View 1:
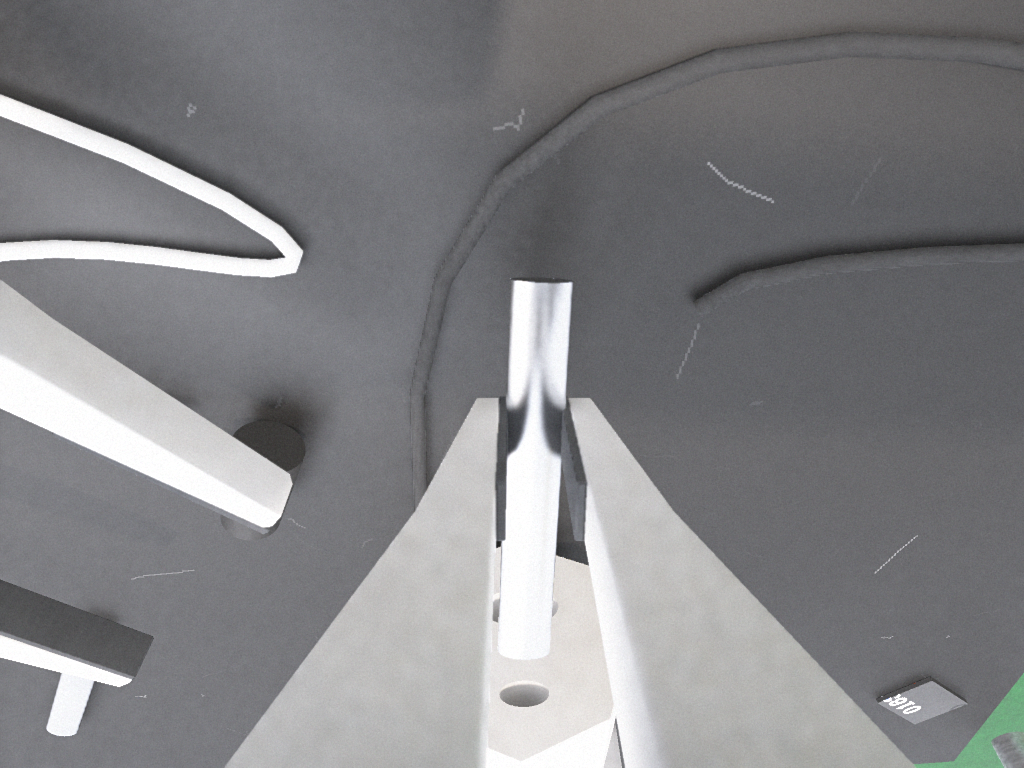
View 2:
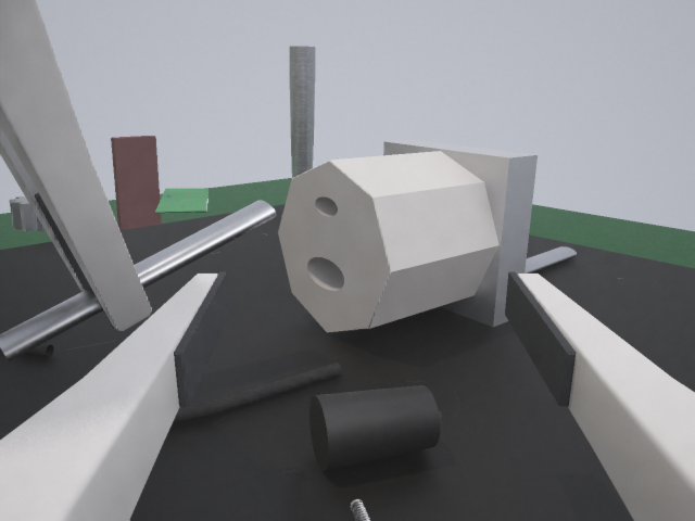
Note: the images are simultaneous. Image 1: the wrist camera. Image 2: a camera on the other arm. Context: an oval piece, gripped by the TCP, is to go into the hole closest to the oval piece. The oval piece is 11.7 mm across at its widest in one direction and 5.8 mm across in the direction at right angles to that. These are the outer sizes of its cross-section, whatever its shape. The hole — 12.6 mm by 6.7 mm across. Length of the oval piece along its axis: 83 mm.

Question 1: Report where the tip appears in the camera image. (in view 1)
(523, 650)
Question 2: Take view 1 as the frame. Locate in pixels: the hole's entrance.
(524, 693)
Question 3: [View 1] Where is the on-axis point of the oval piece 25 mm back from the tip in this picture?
(528, 554)
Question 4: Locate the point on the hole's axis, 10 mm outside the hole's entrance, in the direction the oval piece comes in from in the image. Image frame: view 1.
(524, 673)
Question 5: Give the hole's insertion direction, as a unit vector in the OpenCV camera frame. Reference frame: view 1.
[0.00, 0.78, 0.63]
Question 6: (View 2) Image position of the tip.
(266, 208)
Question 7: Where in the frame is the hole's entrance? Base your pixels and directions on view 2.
(326, 206)
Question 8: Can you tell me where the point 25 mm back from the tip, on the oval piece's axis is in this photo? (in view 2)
(198, 244)
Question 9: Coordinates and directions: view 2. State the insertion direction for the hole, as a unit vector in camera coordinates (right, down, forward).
[0.76, -0.17, 0.62]
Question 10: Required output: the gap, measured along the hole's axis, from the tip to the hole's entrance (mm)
24.8
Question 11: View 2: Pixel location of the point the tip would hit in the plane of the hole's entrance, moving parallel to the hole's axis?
(327, 200)
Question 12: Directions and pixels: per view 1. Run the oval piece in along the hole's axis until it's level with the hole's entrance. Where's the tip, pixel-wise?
(522, 702)
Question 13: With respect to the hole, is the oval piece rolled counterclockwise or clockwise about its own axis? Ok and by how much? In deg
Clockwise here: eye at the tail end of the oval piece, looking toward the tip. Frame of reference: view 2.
2 deg clockwise
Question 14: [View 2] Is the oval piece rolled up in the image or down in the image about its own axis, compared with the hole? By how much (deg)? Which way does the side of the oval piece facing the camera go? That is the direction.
2 deg down
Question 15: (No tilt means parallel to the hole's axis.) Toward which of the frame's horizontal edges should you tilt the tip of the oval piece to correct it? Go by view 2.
Toward the bottom edge
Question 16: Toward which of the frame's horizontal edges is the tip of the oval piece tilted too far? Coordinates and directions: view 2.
Toward the top edge
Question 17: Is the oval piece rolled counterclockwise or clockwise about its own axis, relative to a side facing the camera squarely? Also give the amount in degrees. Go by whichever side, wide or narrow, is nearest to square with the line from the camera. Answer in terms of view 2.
25 deg clockwise
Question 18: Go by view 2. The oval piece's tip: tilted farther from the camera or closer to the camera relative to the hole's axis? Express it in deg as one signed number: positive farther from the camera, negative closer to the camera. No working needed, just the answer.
-8
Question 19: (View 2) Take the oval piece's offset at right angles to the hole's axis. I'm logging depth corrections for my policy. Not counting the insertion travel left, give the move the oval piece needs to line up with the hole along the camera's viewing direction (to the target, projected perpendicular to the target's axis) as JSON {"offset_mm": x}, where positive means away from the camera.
{"offset_mm": 1.0}
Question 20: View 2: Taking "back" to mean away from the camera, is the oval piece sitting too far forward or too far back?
too far forward
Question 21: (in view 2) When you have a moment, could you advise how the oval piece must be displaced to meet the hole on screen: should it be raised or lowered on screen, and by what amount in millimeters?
Lowered, 2.0 mm
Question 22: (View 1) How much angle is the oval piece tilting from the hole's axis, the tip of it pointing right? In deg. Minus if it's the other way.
-1
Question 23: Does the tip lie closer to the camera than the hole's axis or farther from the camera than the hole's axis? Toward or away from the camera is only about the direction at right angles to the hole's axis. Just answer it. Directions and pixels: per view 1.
Closer
